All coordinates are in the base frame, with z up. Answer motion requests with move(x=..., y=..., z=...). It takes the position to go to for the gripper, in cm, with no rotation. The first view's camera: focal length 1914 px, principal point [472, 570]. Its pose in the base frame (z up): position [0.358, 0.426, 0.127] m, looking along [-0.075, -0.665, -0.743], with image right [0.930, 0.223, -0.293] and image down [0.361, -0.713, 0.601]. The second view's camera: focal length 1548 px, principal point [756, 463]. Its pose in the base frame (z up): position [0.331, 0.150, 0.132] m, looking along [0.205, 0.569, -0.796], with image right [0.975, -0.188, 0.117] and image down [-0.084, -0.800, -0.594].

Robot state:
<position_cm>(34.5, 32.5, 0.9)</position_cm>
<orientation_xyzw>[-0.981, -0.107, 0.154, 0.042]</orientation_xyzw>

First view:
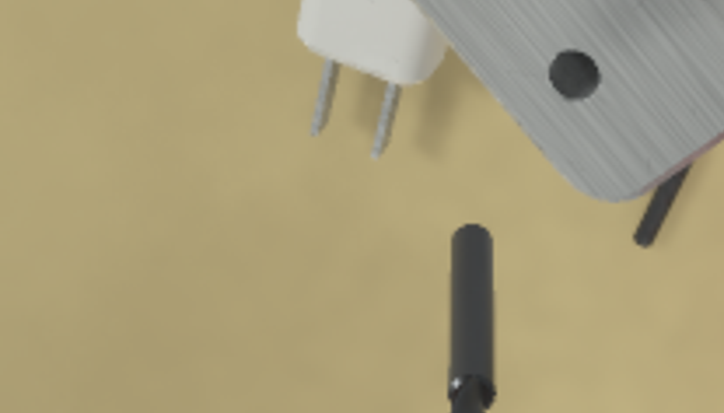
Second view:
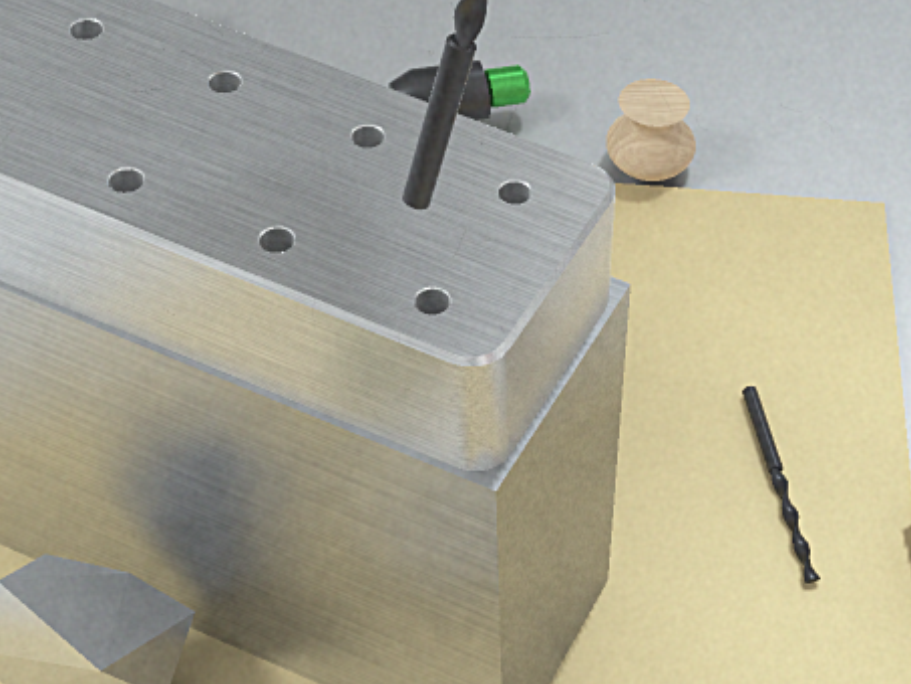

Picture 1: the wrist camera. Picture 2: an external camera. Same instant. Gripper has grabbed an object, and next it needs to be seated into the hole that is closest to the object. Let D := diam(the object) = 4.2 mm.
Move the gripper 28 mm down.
move(x=34.5, y=32.5, z=-1.9)
